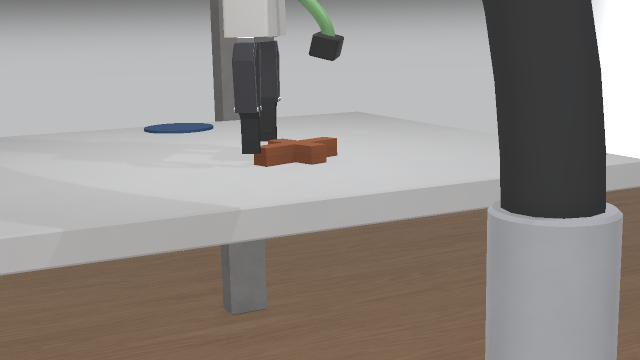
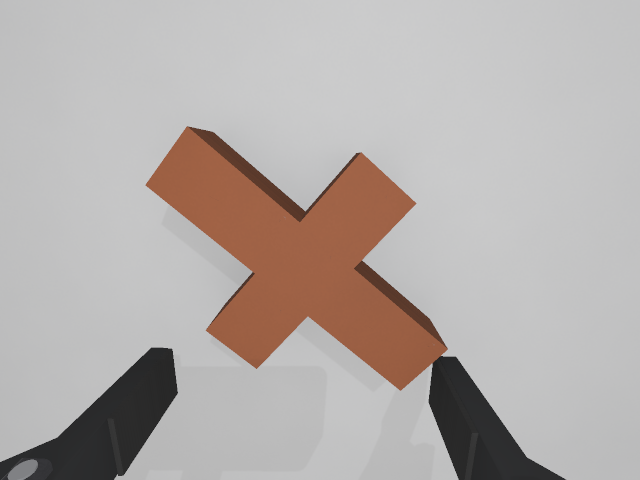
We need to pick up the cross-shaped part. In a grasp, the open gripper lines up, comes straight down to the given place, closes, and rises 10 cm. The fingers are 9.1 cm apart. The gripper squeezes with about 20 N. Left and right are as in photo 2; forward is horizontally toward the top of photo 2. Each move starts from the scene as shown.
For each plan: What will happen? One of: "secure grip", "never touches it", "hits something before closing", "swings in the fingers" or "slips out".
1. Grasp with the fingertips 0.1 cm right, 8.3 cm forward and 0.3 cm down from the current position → slips out
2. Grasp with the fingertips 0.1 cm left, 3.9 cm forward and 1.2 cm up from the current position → never touches it
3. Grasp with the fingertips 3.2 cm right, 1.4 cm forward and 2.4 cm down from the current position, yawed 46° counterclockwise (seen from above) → hits something before closing
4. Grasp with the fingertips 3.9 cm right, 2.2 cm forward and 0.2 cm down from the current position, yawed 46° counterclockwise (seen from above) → secure grip
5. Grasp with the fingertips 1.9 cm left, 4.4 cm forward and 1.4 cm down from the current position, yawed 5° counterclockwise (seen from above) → hits something before closing
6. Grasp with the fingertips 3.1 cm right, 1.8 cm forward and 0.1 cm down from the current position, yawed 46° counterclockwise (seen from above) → secure grip
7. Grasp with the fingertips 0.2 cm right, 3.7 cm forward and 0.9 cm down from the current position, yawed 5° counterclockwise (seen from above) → secure grip
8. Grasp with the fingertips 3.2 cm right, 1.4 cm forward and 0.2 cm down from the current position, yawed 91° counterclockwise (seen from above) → hits something before closing
